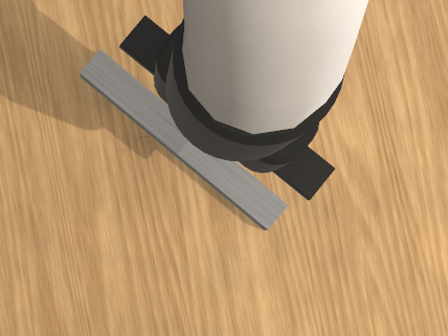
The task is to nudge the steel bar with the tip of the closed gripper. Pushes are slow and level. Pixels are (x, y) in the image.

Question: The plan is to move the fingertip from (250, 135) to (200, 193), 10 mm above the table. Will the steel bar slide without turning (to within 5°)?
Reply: No.
